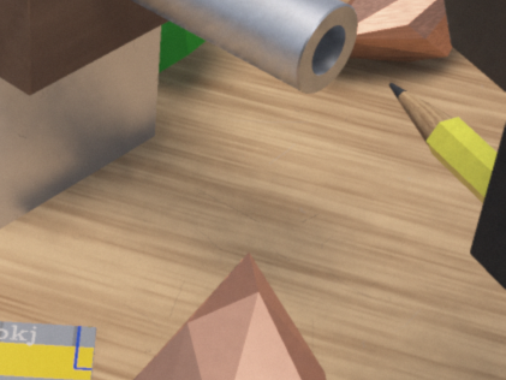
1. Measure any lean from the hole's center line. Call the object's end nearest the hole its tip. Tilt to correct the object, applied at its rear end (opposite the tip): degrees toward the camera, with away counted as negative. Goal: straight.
-16°
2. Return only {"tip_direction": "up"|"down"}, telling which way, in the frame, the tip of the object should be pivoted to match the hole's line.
{"tip_direction": "down"}
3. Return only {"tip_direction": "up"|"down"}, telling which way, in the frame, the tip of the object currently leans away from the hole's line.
{"tip_direction": "up"}
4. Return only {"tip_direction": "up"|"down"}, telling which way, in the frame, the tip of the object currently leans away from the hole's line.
{"tip_direction": "up"}
